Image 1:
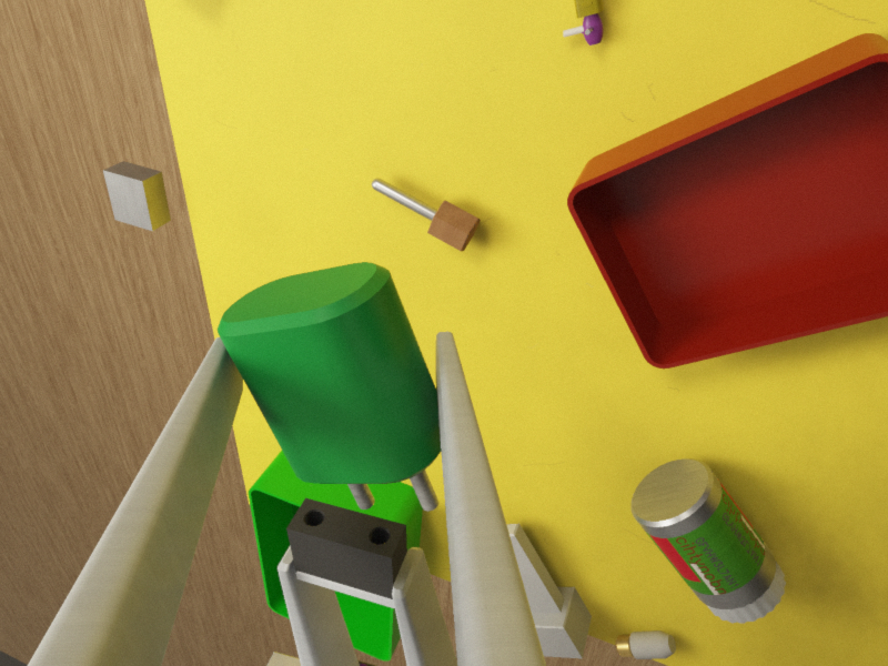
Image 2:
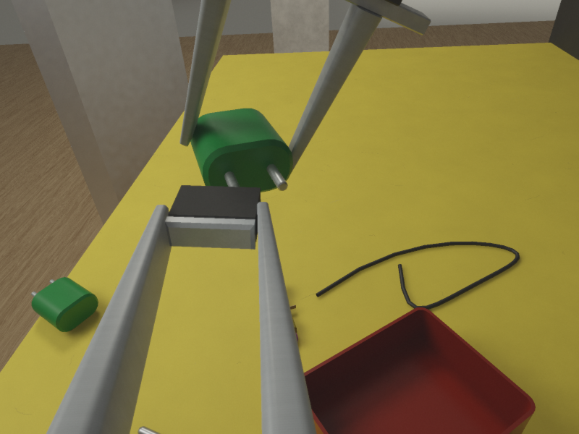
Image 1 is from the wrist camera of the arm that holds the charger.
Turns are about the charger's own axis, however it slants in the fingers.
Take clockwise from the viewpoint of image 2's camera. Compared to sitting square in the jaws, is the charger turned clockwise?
no
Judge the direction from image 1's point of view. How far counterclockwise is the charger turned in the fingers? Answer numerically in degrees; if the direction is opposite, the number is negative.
-24
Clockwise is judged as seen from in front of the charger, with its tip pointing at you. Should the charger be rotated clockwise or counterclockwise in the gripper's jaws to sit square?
clockwise
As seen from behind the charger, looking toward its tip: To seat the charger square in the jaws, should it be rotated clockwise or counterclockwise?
counterclockwise
